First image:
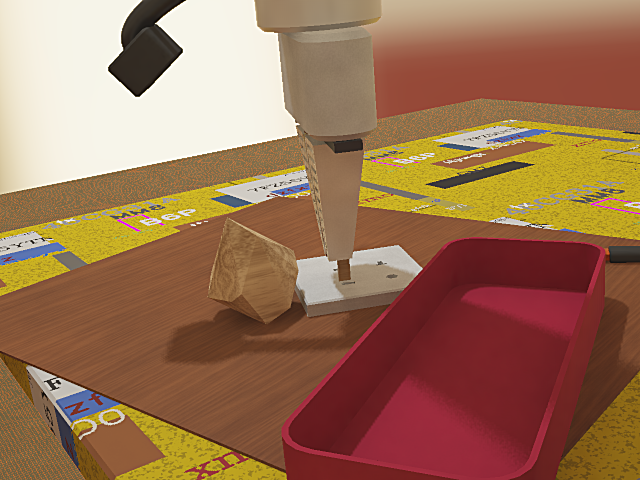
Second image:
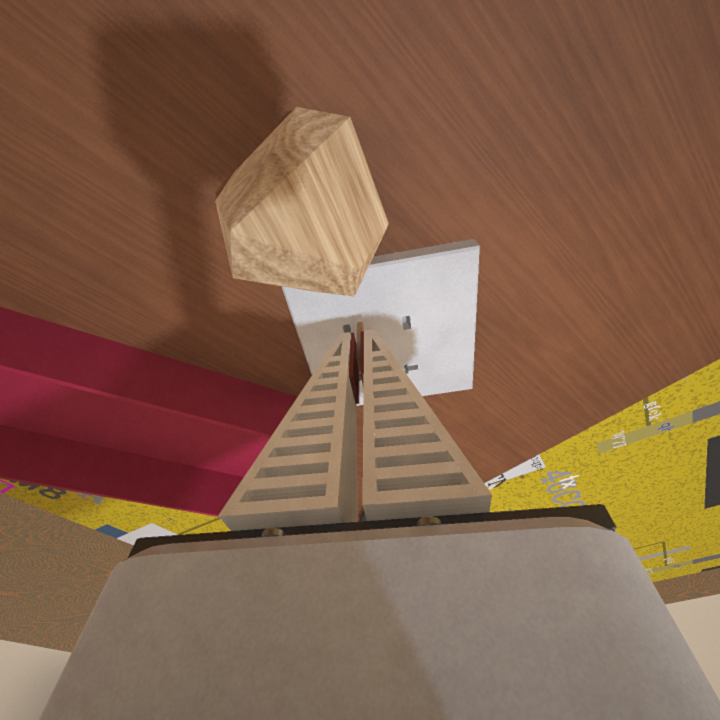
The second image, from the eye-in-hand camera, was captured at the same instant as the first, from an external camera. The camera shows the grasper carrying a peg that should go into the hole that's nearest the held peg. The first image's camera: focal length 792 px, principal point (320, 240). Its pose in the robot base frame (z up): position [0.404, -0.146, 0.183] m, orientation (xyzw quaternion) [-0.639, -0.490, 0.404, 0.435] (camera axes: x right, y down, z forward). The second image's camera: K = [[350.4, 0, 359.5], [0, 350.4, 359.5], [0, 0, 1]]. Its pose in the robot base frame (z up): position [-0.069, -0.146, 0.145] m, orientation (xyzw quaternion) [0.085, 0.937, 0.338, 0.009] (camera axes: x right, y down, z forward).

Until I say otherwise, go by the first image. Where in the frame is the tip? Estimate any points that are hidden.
(344, 279)
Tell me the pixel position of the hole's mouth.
(348, 283)
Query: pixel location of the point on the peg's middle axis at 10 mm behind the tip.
(343, 265)
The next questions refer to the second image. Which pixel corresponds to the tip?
(360, 328)
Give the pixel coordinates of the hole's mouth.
(347, 332)
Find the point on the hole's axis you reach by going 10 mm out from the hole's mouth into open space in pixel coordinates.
(348, 345)
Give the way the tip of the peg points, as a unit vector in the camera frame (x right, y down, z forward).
[0.00, -0.64, 0.77]
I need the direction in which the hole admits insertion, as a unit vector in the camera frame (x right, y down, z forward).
[-0.04, -0.63, 0.77]
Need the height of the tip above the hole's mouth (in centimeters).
0.02
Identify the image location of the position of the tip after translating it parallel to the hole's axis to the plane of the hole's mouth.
(360, 328)
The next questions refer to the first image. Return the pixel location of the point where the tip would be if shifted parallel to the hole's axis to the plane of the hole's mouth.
(344, 280)
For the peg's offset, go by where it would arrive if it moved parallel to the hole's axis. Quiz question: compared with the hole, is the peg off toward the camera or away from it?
Away from it
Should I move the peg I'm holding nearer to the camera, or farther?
I should move it nearer.
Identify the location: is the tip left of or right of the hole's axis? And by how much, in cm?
0.23 cm left
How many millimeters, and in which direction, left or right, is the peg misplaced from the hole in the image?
2.3 mm, left
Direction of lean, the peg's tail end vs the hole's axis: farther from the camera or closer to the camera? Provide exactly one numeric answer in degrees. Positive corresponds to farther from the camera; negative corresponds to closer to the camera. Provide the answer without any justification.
-2
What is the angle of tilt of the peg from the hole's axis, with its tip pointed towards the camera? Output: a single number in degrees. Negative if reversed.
-2
